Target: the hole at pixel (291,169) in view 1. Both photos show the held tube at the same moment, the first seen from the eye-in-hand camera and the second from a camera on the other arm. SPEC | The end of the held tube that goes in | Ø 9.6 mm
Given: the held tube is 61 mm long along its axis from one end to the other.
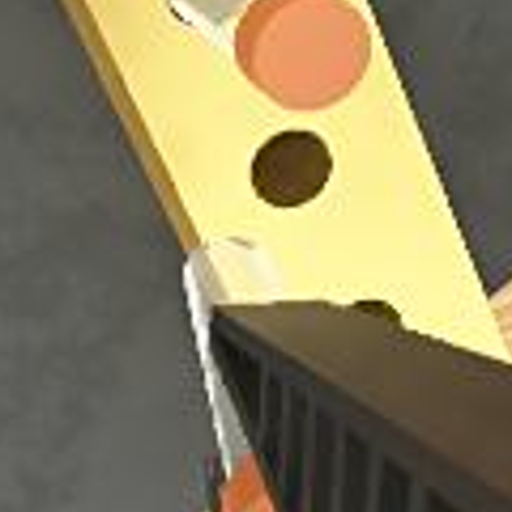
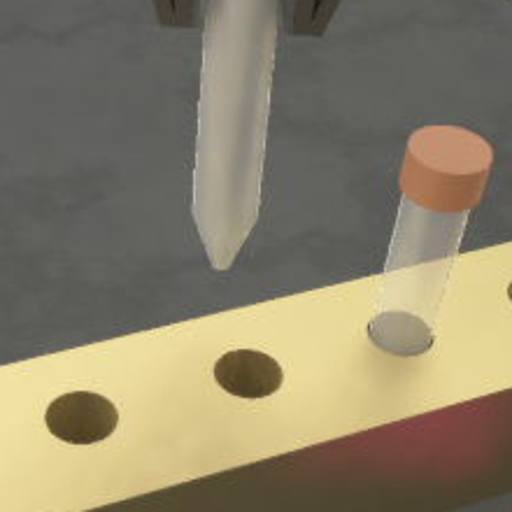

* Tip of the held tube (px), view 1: (219, 245)
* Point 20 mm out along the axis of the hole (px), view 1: (352, 225)
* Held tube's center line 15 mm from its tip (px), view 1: (234, 299)
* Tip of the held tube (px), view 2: (220, 266)
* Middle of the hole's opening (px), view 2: (248, 373)
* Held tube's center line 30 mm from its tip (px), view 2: (237, 71)
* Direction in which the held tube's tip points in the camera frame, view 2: [-0.06, 0.80, 0.59]
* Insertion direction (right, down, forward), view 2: [-0.07, 0.68, 0.73]
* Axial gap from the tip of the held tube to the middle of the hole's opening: 10.4 mm
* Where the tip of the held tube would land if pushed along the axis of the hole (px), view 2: (214, 317)
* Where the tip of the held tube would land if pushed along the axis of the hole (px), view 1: (195, 215)
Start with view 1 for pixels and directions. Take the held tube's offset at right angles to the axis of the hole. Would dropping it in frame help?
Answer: No
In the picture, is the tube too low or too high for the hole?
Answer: It's too low in the picture.
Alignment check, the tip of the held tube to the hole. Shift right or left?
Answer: Right
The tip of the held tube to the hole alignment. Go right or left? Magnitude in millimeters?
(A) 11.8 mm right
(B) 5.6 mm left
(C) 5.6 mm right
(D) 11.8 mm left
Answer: A
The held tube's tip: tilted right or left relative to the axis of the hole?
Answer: Right
